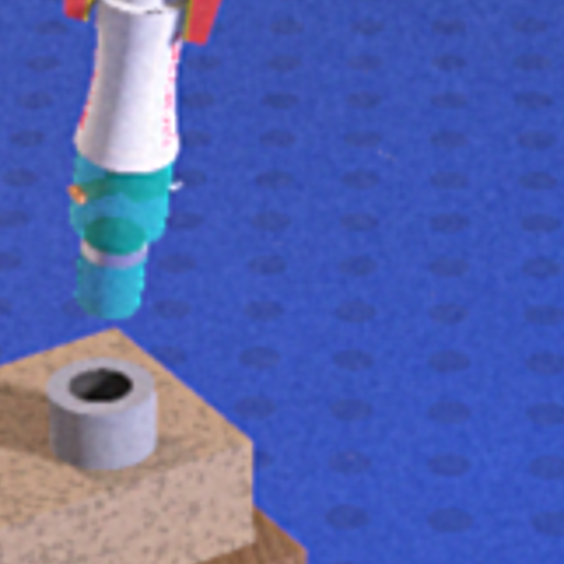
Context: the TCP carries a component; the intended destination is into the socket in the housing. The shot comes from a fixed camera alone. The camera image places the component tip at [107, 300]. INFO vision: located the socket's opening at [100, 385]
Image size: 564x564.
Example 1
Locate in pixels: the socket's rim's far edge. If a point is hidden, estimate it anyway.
[100, 368]
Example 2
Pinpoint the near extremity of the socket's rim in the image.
[101, 403]
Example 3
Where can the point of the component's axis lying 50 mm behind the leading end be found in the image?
[133, 86]
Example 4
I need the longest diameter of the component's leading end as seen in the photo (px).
61 px
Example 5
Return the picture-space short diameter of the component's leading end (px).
36 px
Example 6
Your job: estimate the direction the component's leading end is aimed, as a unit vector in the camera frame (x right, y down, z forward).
[0.00, 0.79, 0.61]
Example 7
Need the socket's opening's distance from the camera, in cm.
69.0 cm
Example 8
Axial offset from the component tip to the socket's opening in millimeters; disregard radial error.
19.4 mm
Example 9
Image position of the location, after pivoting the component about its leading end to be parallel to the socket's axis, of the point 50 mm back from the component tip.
[98, 69]
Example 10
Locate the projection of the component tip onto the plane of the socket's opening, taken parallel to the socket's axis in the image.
[110, 386]
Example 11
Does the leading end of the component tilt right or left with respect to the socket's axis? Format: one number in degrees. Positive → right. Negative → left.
-7
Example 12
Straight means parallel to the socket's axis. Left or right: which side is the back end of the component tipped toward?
Right
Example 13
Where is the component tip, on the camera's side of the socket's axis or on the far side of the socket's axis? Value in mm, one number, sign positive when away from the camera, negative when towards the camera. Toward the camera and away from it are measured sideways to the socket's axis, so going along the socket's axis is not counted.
-0.3
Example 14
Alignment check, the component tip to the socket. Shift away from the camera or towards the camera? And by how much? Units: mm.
away, 0.3 mm
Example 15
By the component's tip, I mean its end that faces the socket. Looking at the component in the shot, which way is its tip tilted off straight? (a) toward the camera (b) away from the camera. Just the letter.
b
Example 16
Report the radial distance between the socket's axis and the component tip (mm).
1.9 mm
